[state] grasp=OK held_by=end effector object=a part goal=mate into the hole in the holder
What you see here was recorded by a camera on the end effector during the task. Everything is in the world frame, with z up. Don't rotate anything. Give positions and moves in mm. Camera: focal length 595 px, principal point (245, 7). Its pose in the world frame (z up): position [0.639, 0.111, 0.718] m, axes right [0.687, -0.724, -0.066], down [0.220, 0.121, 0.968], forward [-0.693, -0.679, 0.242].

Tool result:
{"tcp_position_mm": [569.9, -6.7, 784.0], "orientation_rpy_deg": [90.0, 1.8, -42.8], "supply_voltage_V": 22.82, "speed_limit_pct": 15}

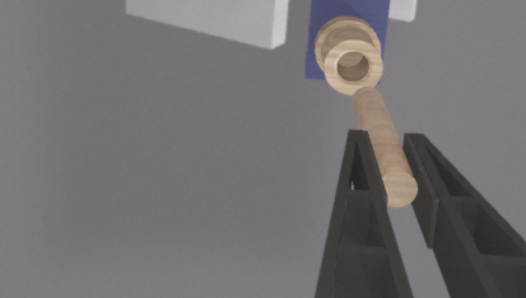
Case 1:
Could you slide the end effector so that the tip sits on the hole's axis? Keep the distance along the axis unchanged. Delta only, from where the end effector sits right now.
[-0.7, 0.7, -0.4]
